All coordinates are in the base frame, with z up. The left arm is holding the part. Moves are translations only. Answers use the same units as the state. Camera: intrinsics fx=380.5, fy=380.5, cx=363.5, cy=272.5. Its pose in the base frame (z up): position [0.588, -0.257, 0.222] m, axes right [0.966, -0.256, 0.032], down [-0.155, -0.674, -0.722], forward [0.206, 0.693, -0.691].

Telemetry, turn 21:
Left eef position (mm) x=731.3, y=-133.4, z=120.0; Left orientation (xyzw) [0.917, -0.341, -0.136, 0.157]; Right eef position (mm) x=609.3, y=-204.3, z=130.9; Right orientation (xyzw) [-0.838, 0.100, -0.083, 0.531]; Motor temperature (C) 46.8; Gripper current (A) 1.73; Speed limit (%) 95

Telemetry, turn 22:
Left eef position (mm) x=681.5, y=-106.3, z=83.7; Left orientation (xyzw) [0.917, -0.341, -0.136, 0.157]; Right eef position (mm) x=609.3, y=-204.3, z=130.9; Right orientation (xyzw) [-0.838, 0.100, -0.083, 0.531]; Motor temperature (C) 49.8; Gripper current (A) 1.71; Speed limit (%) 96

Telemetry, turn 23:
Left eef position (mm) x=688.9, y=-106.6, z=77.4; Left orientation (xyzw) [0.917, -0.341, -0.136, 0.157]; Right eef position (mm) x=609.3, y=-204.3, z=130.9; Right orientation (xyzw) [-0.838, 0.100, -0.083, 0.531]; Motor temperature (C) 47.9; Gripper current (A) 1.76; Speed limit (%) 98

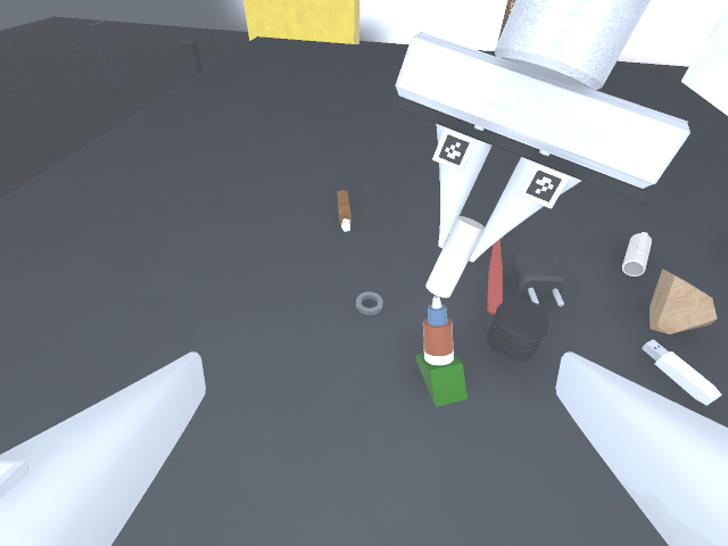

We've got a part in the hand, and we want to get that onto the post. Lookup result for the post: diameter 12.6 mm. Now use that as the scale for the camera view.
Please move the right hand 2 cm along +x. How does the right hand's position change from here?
x=20.0, y=0.0, z=0.0
